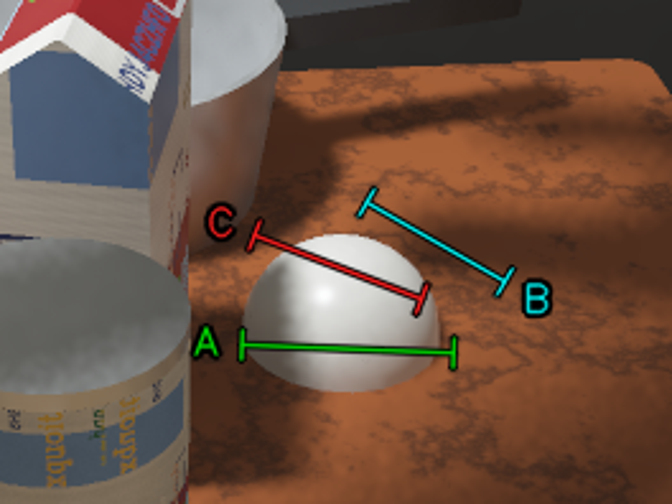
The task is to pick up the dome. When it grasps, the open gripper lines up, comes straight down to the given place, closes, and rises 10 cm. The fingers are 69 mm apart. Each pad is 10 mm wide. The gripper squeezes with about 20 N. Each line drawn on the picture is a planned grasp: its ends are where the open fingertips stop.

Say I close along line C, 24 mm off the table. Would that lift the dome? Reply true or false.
false
